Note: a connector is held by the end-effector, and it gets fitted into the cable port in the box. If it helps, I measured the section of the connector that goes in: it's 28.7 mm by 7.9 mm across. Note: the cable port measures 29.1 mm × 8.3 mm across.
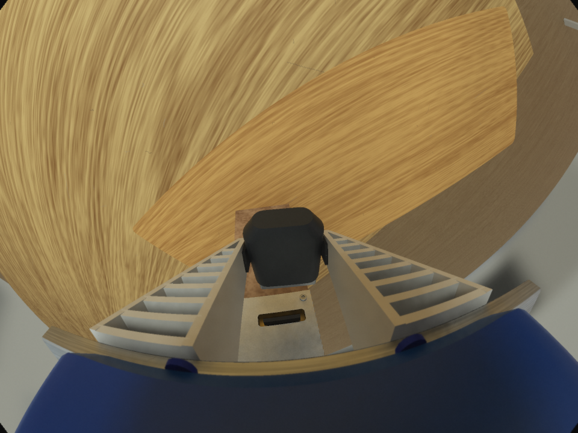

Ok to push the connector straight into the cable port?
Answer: Not yet. Twist the connector 3° counterclockwise, as seen from its rear end. Shift the connector 6.3 mm left and 9.0 mm towards the camera. Then push it straight in.
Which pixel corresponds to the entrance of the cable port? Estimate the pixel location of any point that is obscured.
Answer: (281, 317)
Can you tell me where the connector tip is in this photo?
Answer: (287, 280)
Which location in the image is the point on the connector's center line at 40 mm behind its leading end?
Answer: (283, 228)
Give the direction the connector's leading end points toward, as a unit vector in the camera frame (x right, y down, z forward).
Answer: [0.04, 0.72, 0.69]
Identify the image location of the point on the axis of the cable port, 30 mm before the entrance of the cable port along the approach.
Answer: (277, 297)
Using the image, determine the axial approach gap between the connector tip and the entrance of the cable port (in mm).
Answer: 30.0 mm
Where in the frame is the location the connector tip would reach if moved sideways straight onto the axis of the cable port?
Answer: (277, 297)
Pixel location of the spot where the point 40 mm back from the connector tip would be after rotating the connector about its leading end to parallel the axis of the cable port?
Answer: (283, 228)
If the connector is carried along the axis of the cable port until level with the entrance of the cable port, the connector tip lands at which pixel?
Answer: (289, 303)
